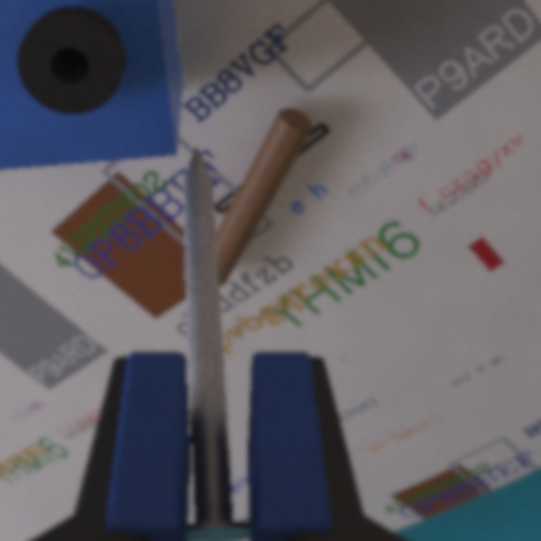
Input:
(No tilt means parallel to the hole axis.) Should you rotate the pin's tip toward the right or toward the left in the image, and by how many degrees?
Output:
Toward the right, 7°
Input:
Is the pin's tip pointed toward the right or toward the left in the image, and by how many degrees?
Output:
Toward the left, 7°
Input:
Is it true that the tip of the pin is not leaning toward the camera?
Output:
No
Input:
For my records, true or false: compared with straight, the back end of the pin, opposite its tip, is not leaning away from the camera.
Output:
False
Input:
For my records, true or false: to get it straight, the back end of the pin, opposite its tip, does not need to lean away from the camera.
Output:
True
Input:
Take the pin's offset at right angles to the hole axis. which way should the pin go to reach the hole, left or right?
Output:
left
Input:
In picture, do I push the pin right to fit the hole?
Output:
No
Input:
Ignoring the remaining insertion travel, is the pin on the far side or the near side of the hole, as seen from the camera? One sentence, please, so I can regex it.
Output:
It is on the far side.
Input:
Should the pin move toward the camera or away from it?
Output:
toward
